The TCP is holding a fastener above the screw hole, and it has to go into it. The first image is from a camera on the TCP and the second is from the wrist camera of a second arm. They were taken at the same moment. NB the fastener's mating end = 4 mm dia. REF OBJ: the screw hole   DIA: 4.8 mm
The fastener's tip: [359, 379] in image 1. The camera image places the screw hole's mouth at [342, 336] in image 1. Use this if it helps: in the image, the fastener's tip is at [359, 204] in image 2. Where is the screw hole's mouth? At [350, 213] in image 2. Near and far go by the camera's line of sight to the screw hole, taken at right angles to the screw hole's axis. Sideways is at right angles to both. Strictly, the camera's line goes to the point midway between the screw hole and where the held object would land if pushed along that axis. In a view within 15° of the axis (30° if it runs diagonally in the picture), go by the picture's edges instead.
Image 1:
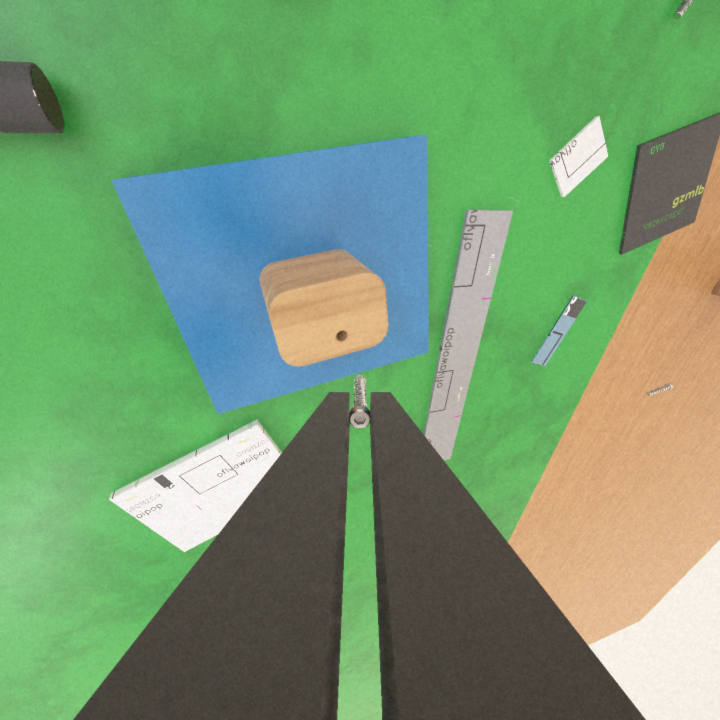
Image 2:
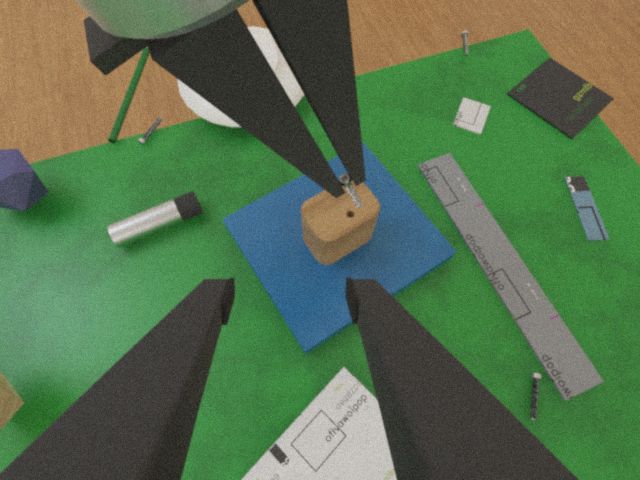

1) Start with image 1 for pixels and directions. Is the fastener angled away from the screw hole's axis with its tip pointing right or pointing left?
Right
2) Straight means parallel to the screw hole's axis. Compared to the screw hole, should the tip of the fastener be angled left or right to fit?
Left.
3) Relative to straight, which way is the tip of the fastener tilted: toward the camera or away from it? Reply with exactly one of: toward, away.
away
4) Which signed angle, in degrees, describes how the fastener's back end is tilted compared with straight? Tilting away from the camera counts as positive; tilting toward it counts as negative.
-18°
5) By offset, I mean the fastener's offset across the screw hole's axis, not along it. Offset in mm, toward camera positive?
-6.0 mm
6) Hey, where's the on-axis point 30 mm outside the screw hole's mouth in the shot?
[367, 375]
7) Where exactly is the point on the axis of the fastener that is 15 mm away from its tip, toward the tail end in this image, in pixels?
[359, 398]
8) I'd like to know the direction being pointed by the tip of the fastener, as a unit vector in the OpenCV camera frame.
[0.00, -0.35, 0.94]
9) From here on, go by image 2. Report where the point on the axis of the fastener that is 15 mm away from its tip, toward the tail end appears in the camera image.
[351, 191]
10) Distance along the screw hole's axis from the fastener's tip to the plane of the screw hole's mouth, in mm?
22.0 mm
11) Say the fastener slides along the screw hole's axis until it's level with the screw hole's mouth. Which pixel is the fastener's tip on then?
[355, 222]
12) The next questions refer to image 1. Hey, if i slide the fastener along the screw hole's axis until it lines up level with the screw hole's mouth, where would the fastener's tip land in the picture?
[342, 351]
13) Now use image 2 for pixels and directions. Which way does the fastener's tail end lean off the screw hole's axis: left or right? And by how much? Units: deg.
21° left
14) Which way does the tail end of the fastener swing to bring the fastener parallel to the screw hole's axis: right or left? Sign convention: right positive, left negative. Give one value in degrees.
21
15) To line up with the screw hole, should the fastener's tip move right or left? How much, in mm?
4.1 mm left
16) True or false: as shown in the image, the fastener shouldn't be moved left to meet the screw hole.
False
